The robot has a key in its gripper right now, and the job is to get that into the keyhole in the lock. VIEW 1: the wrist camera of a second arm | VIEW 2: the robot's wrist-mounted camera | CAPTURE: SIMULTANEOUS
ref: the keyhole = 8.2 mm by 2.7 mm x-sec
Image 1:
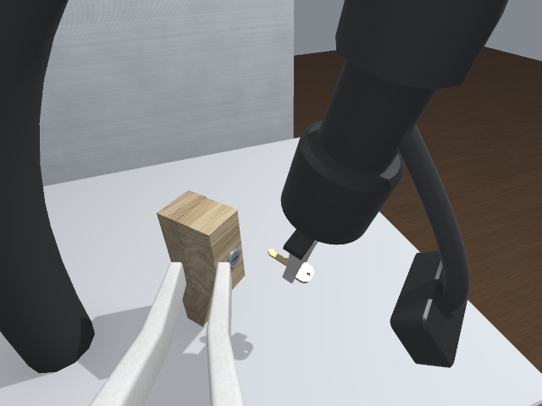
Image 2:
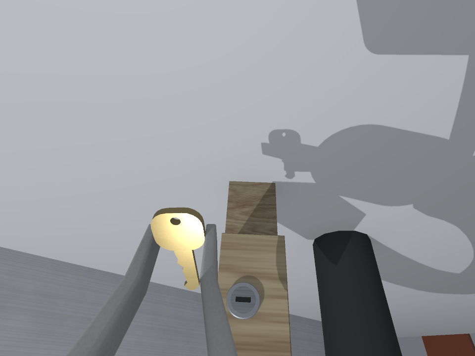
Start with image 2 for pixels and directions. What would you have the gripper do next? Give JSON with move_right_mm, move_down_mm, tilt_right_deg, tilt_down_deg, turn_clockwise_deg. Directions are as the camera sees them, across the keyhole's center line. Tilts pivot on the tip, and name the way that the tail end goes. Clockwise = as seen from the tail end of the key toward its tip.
{"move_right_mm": 24.7, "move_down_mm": 0.5, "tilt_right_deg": 3, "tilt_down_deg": 20, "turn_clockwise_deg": 3}
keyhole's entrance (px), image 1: [235, 258]
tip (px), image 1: [268, 250]
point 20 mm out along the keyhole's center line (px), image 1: [252, 266]
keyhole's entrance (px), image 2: [243, 299]
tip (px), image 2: [192, 287]
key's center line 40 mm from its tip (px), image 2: [178, 226]
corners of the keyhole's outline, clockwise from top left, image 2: [235, 296], [250, 297], [250, 302], [235, 301]
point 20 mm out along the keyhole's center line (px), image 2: [243, 290]
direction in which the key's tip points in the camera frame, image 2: [0.05, 0.84, 0.55]
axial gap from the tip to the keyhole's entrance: 22 mm
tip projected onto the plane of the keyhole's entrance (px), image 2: [197, 298]
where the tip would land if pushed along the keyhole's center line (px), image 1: [249, 242]

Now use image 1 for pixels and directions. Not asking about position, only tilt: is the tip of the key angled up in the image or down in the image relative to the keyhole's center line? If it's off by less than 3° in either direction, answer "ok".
up

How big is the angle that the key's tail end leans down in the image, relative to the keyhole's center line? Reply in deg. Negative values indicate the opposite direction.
9
